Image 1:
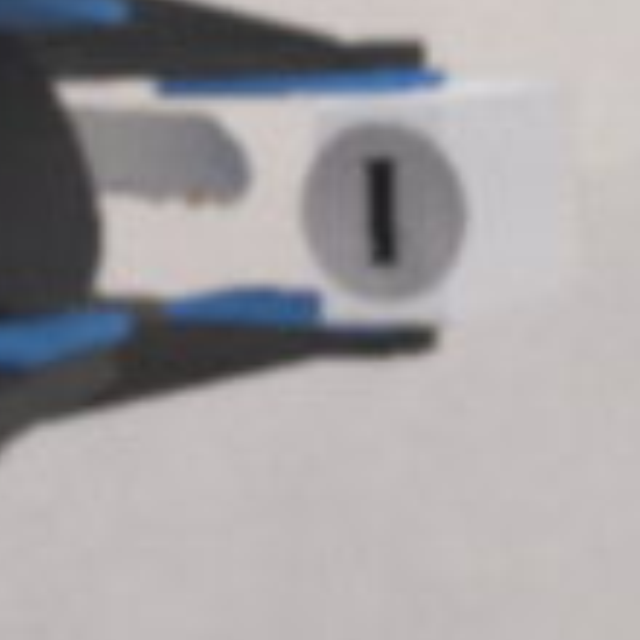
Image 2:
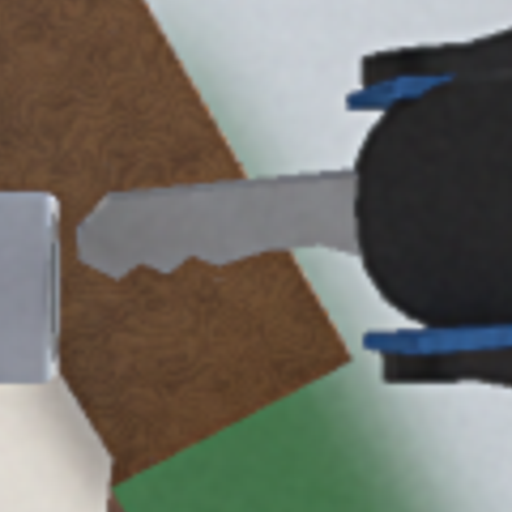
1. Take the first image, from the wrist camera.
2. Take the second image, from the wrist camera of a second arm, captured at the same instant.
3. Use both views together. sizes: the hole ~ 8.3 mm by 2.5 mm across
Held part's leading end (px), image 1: (238, 166)
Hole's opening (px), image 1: (381, 212)
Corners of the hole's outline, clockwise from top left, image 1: (364, 157), (394, 157), (399, 267), (369, 266)
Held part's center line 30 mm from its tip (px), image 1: (9, 162)
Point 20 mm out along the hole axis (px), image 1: (254, 242)
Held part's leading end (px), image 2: (78, 243)
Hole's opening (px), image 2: (53, 287)
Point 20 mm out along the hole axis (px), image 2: (274, 287)
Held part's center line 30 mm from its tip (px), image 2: (438, 209)
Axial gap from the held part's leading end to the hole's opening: 3.0 mm
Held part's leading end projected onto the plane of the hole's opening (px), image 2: (44, 243)
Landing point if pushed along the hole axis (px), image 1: (256, 163)
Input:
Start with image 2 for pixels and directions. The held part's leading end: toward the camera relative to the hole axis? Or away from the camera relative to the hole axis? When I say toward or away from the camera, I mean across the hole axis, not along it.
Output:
Toward
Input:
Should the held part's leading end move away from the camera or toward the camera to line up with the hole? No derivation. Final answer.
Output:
Away
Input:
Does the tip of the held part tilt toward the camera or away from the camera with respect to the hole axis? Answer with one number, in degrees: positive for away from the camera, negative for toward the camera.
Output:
0.6
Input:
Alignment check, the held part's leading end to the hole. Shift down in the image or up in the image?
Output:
Down
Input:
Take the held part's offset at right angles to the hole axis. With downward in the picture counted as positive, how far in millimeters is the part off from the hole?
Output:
-3.8 mm
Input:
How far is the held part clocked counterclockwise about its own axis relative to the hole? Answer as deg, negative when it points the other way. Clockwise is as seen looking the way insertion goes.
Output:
22.5
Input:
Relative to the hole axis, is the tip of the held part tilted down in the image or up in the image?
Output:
Down
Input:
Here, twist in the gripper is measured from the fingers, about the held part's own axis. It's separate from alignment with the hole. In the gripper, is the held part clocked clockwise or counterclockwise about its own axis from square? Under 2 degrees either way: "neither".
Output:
Counterclockwise
